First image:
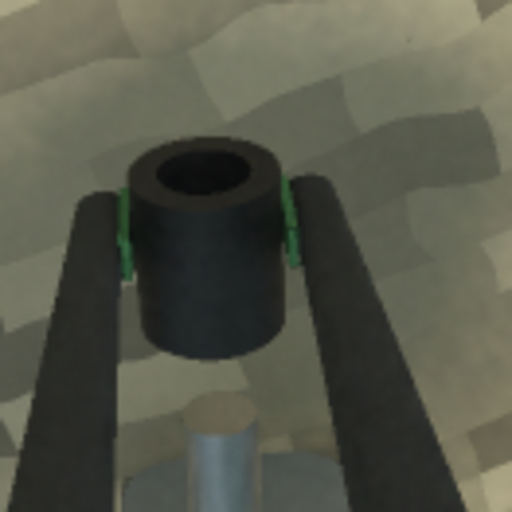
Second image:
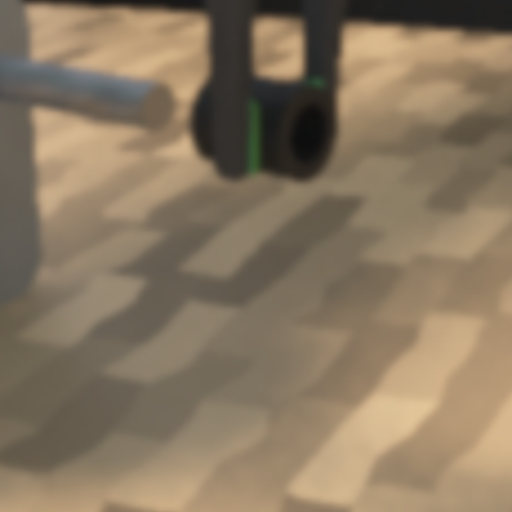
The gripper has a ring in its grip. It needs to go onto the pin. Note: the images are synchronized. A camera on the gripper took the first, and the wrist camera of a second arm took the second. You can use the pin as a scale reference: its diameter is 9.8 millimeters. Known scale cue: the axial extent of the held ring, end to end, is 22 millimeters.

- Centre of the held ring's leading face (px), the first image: [213, 319]
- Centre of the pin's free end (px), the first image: [219, 413]
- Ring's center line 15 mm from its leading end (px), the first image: [206, 218]
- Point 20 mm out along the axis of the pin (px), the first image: [211, 290]
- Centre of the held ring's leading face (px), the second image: [219, 116]
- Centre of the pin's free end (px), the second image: [158, 107]
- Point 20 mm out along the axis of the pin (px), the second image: [236, 122]
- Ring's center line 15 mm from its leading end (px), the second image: [281, 128]
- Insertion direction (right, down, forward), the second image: [-0.79, -0.18, 0.59]
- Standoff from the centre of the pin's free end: 16 mm
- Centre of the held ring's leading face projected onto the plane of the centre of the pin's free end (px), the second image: [158, 104]
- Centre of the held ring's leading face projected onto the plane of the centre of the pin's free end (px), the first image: [219, 415]
